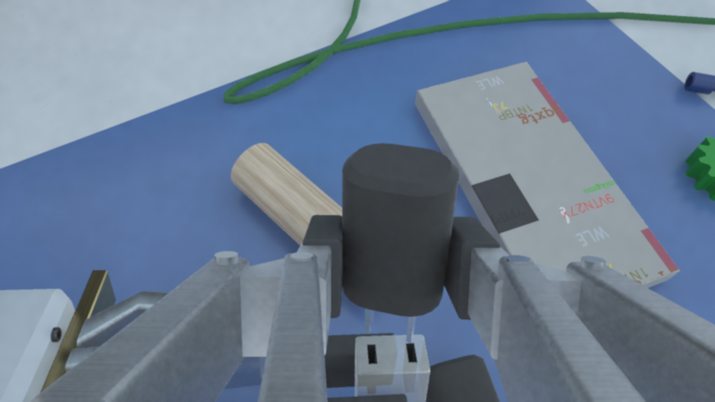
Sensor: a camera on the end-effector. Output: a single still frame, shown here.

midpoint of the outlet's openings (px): [391, 353]
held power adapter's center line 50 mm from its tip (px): [399, 189]
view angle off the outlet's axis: 38°
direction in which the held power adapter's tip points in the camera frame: [-0.02, 0.84, 0.54]
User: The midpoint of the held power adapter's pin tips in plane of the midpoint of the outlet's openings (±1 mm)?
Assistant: no
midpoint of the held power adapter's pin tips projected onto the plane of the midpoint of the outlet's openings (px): [387, 359]
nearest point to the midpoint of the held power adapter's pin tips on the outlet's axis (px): [394, 324]
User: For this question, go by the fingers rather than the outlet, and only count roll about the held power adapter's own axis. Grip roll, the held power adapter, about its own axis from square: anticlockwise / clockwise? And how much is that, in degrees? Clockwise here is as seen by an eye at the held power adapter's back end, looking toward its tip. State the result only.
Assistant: clockwise, 15°
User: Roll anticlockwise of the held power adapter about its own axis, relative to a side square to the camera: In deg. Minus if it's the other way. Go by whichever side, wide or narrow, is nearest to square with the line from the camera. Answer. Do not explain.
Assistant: -9
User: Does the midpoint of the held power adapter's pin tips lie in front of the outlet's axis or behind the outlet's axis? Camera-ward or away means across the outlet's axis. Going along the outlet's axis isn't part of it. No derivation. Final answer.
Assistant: in front
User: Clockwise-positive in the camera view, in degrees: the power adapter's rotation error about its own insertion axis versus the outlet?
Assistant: 18°
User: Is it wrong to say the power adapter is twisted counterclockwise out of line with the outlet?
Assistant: Yes
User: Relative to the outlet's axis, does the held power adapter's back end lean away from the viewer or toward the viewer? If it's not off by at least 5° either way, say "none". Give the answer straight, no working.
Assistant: none
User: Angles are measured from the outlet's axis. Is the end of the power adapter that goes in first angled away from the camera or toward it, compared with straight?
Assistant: toward
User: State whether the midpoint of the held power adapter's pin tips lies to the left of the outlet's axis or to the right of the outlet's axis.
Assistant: left
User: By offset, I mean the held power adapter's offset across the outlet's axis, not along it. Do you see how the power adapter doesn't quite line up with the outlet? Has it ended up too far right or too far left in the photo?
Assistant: It's ended up too far left.
